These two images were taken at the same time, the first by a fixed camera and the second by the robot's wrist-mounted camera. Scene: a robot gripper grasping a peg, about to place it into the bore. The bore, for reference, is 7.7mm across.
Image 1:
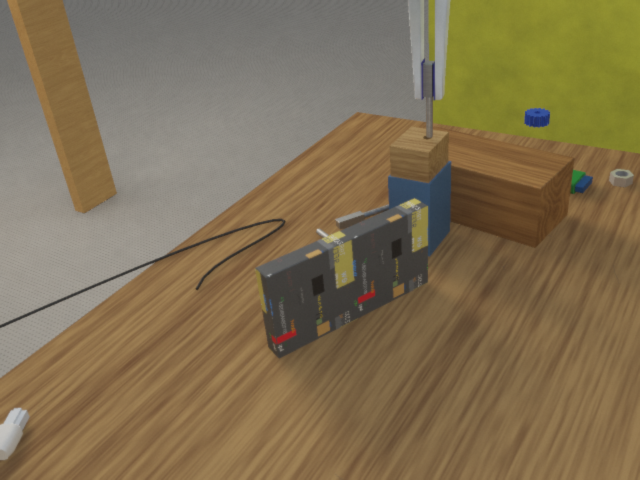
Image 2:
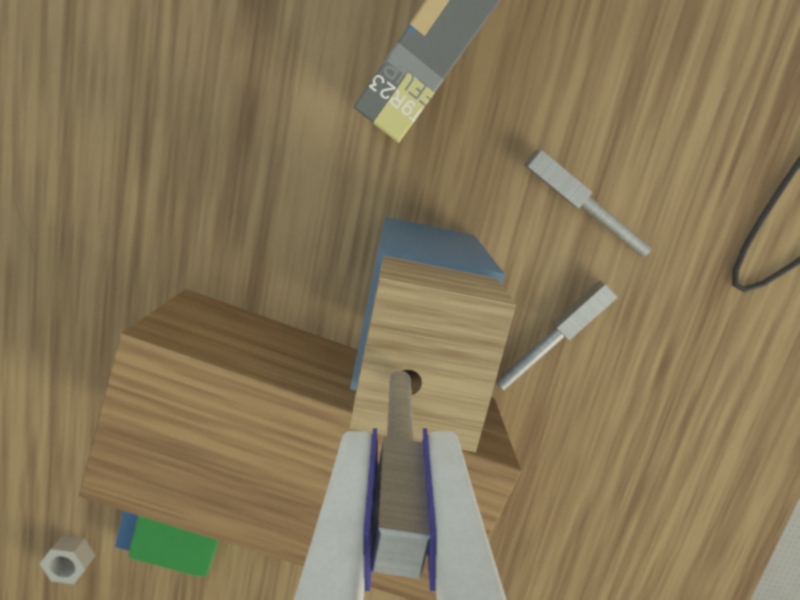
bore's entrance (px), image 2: [407, 382]
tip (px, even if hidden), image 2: [400, 379]
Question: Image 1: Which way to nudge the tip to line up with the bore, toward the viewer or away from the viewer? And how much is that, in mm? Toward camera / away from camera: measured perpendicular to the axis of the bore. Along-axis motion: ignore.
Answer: 1.8 mm away
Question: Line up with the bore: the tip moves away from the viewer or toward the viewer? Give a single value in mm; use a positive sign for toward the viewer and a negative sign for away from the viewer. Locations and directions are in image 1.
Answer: -1.8
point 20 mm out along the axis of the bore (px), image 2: [409, 418]
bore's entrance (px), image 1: [427, 137]
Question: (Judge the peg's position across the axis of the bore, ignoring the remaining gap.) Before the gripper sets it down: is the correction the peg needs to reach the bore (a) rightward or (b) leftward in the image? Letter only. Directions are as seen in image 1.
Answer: b
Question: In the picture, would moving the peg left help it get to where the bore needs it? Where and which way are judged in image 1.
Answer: Yes
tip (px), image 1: [429, 136]
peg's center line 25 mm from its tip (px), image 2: [400, 426]
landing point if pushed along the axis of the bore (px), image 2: [400, 377]
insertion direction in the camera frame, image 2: [0.00, -0.27, 0.96]
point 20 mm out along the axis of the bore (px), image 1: [427, 115]
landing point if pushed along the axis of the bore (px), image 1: [429, 138]
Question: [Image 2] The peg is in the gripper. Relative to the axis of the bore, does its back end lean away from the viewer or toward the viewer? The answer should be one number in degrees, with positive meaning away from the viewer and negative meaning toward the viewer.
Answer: 0
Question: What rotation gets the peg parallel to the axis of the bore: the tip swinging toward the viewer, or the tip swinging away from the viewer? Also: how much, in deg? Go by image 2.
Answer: 0°
